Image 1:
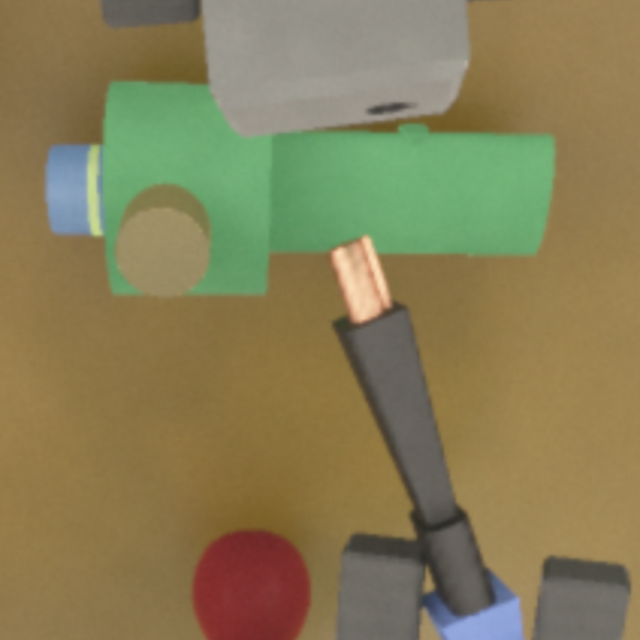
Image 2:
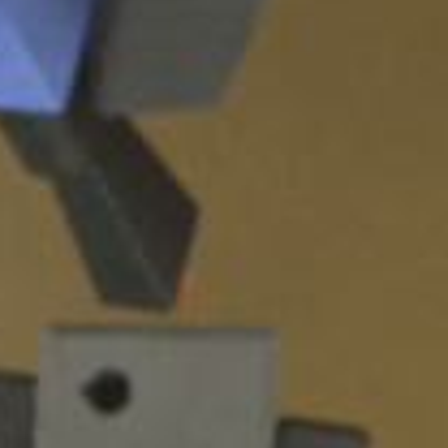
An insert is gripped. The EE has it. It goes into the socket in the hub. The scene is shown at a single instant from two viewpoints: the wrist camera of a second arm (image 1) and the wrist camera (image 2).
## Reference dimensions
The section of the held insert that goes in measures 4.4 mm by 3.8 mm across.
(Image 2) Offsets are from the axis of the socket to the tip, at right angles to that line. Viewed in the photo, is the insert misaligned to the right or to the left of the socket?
Right

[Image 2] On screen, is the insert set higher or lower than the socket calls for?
higher

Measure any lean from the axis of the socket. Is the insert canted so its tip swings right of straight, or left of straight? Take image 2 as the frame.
Right

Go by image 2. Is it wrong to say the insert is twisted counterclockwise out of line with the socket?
Yes

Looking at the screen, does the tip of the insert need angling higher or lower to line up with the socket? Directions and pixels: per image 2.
Higher
